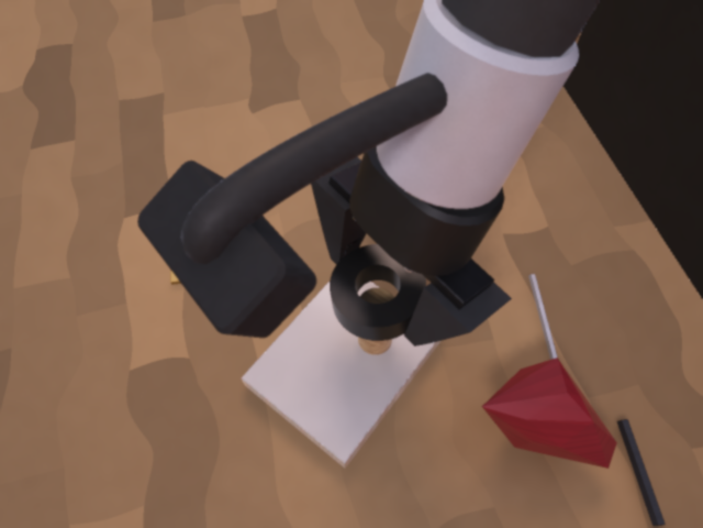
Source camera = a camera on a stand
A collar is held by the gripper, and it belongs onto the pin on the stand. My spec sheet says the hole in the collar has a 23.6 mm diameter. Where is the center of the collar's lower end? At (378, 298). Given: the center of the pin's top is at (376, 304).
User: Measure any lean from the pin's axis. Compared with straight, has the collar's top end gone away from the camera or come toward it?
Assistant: Away

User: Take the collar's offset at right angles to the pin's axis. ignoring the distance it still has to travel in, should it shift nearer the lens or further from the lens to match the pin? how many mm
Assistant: nearer the lens, 1.9 mm

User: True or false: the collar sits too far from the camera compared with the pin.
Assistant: True

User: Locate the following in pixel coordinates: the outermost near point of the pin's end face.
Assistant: (375, 322)

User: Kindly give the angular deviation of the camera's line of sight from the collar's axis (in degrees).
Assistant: 29.4 degrees

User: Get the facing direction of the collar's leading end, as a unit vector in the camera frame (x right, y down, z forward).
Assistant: [0.06, 0.55, 0.84]

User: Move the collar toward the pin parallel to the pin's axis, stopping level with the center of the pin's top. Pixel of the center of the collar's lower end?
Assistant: (378, 301)
